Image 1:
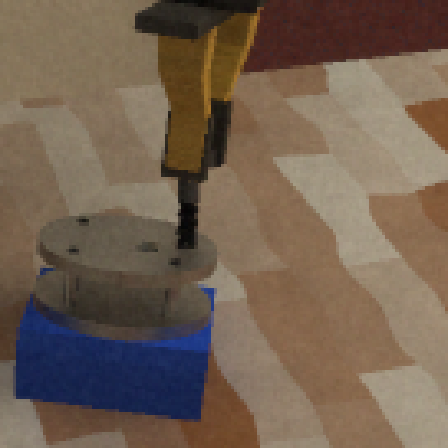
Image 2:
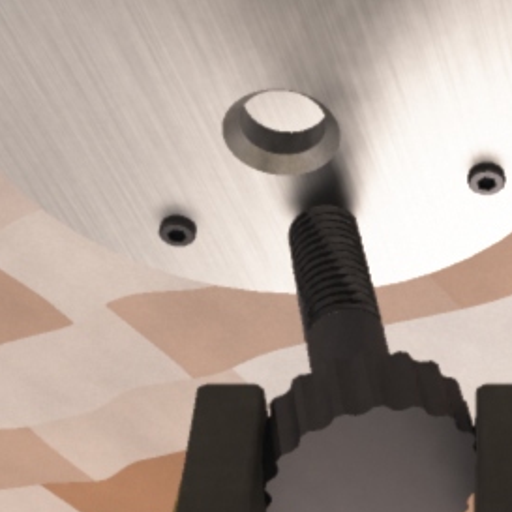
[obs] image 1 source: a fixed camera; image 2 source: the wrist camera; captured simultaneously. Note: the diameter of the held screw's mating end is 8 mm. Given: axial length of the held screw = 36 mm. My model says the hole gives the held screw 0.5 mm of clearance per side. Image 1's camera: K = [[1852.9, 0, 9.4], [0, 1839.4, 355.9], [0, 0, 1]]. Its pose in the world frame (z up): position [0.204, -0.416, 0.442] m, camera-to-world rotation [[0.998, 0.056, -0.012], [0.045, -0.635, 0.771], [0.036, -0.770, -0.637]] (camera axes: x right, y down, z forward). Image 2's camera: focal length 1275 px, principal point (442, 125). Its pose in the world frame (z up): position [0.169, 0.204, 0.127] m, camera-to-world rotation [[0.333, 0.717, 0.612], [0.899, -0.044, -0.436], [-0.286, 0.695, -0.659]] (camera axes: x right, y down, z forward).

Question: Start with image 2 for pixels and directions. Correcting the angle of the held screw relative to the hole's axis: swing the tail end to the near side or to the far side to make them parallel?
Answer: far side

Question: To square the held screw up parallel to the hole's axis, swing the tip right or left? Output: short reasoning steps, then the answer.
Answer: Tip at (322, 231)
30 mm back along its center line: (365, 434)
If it were straight, that would be at (300, 471)
The difference has a component of 59.3 px right
At about 10.98 px/mm, that's 59.3 / 10.98 = 5.4 mm
Its tail end leans asin(5.4 / 30) = 10° that way, so its tip points left
Answer: right

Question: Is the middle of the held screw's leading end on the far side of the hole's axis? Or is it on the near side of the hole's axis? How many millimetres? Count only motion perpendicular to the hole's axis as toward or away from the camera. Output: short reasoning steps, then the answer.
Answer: Image 2: tip at (322, 231), hole at (281, 133)
Image 1: tip at (187, 248), hole at (148, 246)
Let g be the gap along the axis, d the offset away from image 2's camera, and s the offset to the right in image 2
s ≈ 5.5 mm
In image 2 it looks 10.0 mm out along the axis: 0.69 g + 0.73 d - 0.02 s = 10.0
In image 1 it looks 0.9 mm out along the axis: 0.95 g - 0.13 d + 0.29 s = 0.9
Solving: g = 1.0 mm, d = 12.9 mm
Answer: far side, 12.9 mm
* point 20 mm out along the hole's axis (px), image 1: (154, 194)
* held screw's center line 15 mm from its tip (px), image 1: (188, 207)
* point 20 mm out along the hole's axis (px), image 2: (260, 282)
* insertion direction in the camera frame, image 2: [0.00, -0.67, 0.74]
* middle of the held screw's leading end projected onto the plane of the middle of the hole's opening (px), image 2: (323, 224)
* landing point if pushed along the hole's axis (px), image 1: (186, 251)
